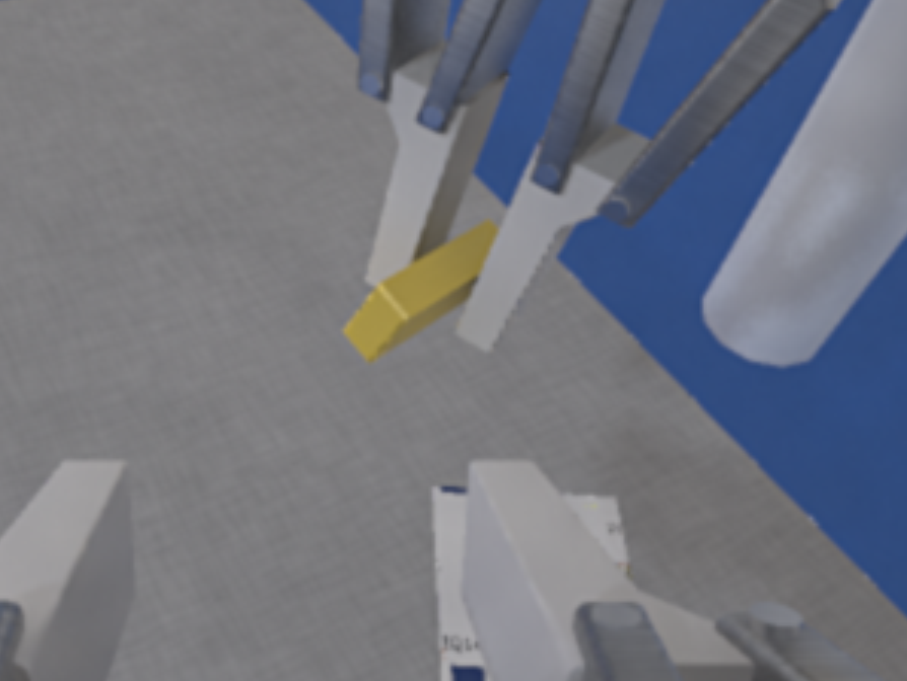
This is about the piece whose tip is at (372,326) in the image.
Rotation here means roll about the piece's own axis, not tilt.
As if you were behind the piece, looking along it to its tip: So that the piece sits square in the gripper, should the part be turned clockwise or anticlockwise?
Clockwise
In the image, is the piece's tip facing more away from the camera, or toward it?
Toward
